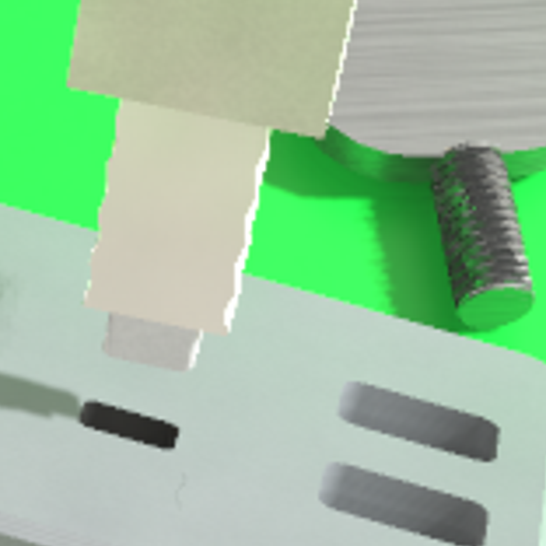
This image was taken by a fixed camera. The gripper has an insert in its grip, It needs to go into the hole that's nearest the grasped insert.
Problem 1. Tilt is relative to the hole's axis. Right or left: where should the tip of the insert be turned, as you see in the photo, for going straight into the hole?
left
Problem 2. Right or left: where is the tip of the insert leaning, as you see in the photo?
right
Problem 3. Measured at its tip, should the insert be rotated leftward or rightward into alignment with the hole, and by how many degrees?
Leftward, 5°
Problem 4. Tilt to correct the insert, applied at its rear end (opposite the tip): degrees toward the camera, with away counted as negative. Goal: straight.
-18°
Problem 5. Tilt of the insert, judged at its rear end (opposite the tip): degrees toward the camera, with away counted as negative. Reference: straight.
18°
